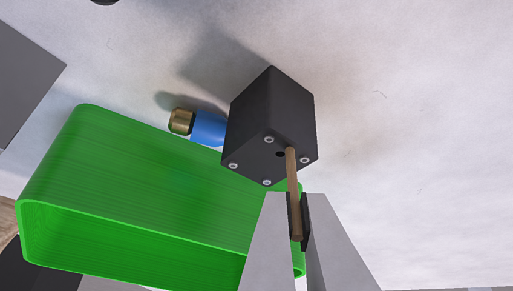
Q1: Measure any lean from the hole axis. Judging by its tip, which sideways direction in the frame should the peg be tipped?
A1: Right
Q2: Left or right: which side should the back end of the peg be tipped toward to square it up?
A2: Left
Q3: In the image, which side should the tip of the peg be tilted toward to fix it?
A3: Right
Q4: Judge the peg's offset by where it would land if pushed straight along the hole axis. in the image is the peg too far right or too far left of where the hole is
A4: too far right
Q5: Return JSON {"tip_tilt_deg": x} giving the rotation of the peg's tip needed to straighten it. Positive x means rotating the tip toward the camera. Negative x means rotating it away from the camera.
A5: {"tip_tilt_deg": 11.7}
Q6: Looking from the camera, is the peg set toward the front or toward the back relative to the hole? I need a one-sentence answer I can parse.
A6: It is set toward the front.
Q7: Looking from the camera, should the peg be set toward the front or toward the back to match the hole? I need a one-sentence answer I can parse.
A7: It should be set toward the back.
